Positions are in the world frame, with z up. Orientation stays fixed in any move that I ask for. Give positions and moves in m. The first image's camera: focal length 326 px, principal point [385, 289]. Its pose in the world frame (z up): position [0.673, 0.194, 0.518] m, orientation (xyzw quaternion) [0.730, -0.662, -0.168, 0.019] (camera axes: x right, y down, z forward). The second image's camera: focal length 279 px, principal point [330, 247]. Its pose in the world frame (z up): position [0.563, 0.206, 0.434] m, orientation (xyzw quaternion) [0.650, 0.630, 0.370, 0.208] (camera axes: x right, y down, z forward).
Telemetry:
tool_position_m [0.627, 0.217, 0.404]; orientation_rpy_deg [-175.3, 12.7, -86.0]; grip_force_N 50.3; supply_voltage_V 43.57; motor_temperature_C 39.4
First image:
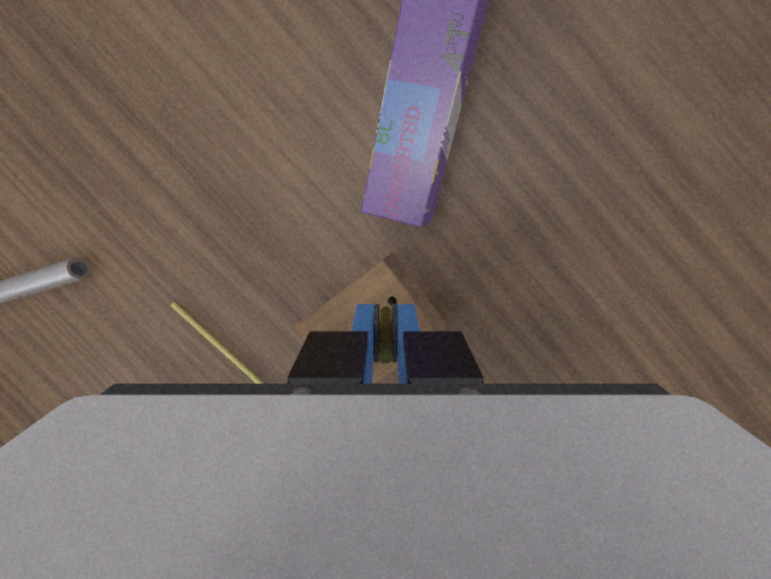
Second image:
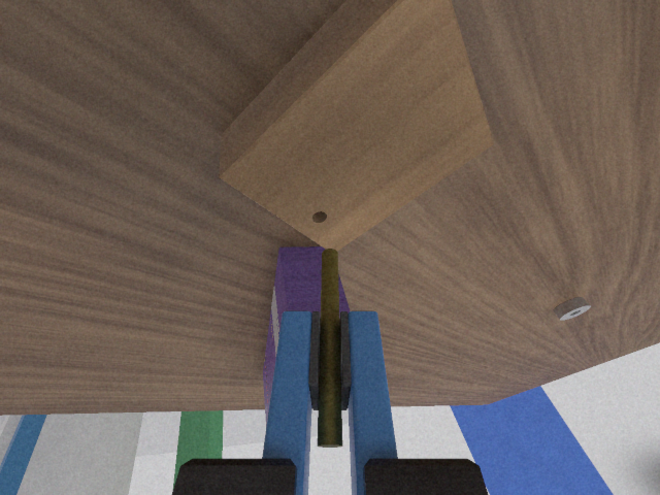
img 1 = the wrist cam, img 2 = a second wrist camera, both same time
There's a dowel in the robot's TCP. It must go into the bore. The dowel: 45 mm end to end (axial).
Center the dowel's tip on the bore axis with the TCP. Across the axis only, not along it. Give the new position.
[0.627, 0.217, 0.404]
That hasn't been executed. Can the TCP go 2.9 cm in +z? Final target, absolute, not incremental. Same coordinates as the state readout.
[0.627, 0.217, 0.433]
